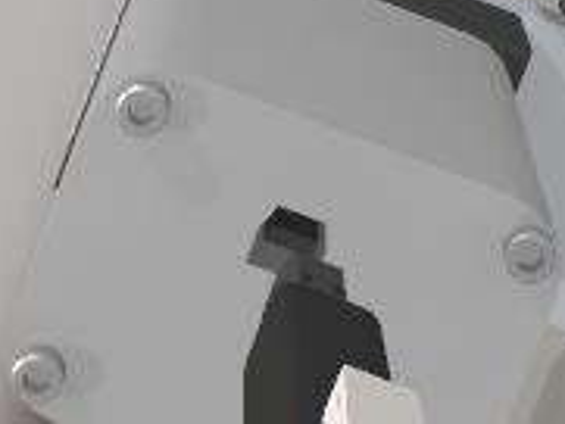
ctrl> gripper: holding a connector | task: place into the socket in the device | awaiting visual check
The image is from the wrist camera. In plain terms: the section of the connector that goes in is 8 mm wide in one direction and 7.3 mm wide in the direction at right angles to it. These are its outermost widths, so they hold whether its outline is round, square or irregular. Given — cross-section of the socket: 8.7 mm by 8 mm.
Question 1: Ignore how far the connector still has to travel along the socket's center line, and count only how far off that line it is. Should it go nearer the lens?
No
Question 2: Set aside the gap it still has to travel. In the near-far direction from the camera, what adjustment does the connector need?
Move it farther from the camera.
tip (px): (307,291)
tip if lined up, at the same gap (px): (287,304)
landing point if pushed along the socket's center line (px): (308,232)
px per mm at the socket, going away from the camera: 8.1
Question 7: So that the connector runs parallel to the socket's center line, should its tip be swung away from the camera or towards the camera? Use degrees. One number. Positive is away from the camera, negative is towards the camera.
-10
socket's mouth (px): (290,244)
